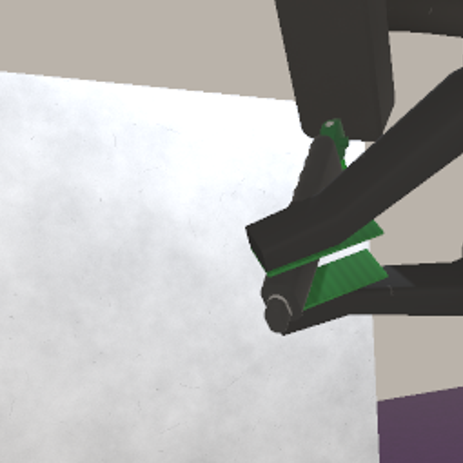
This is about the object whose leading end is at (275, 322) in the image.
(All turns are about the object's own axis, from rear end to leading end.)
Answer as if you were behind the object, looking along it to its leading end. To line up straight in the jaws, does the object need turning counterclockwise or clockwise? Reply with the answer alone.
Counterclockwise
